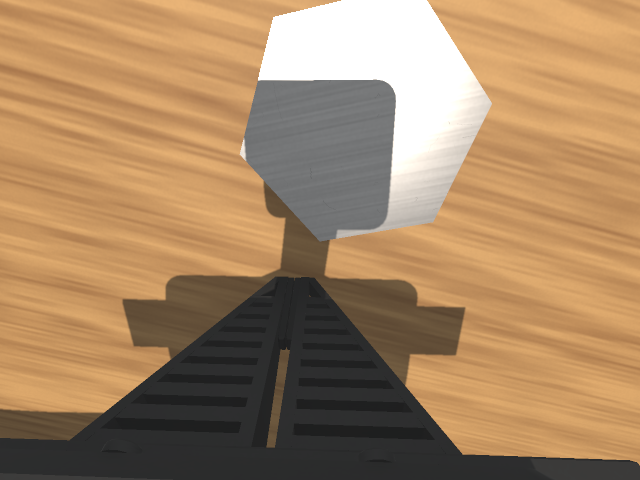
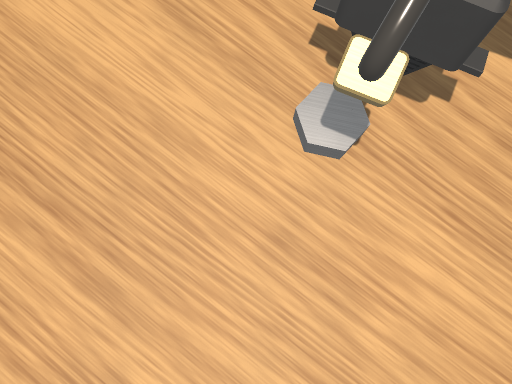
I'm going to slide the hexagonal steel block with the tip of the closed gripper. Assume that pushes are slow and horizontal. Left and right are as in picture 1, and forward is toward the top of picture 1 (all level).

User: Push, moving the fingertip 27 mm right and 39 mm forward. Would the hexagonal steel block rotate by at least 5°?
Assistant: Yes.
